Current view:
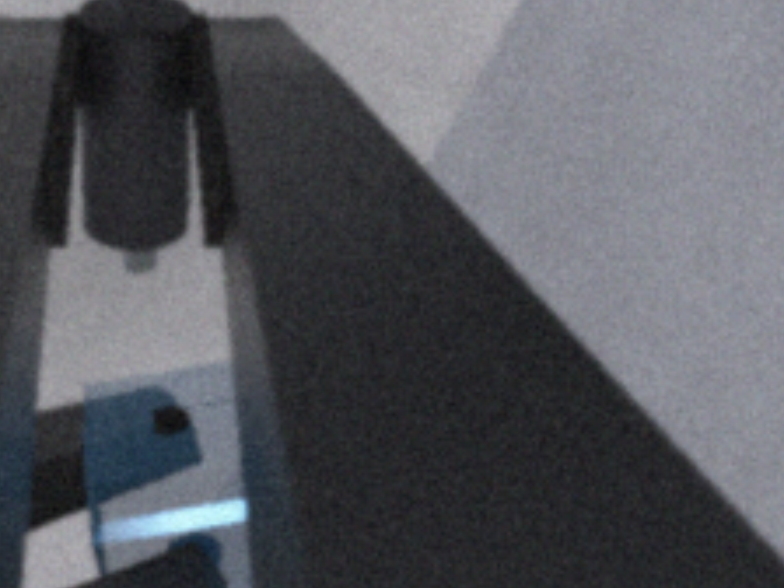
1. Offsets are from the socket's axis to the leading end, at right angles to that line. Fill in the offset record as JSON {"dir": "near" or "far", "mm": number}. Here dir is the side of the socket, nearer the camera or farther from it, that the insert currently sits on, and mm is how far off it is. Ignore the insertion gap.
{"dir": "near", "mm": 4.1}

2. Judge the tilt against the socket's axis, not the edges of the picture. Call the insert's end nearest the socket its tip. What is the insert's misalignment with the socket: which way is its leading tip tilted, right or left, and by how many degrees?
Left, 8 degrees

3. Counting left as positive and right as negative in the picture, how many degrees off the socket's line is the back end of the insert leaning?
-8°
